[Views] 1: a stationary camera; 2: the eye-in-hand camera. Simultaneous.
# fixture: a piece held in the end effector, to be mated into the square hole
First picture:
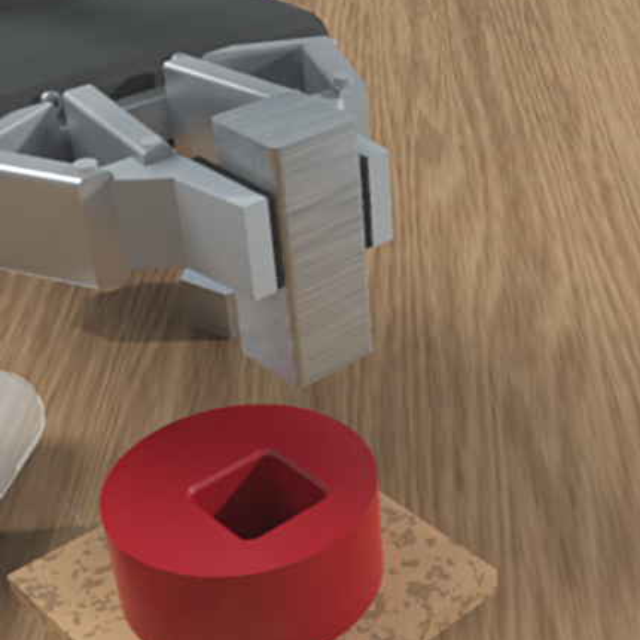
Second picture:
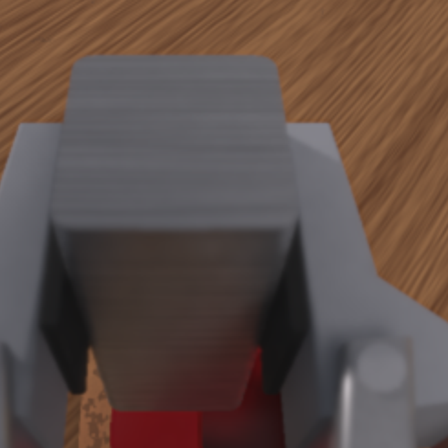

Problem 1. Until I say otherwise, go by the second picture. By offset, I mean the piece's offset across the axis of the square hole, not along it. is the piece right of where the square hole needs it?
no

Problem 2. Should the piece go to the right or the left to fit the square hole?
It should go to the right.

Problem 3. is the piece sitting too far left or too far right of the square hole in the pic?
too far left
